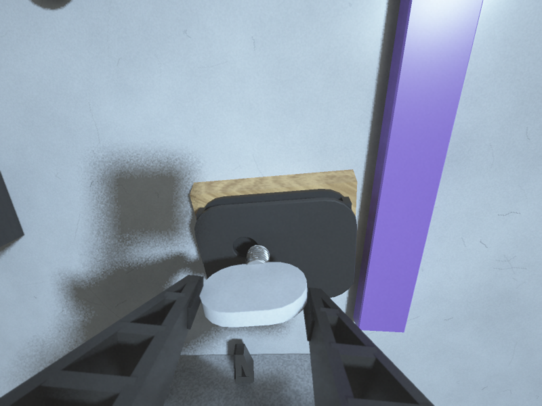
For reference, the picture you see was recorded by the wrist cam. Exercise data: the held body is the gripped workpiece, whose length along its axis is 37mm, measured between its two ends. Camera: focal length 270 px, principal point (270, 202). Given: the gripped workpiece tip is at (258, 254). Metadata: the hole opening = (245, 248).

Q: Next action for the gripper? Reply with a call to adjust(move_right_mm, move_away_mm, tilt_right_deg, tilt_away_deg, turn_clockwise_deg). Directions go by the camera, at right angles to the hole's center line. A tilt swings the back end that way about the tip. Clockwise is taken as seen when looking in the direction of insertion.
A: adjust(-6.0, -0.1, 0, 7, 0)
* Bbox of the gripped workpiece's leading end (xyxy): [247, 244, 269, 264]
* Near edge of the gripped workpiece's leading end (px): (260, 244)
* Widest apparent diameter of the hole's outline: 25 px
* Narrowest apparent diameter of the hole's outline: 20 px
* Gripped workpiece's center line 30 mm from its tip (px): (252, 303)
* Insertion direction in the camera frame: [0.04, -0.47, 0.88]
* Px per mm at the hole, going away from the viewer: 1.8
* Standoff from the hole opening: 0.0027 m
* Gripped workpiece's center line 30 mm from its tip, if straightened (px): (250, 312)
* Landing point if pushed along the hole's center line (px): (258, 250)
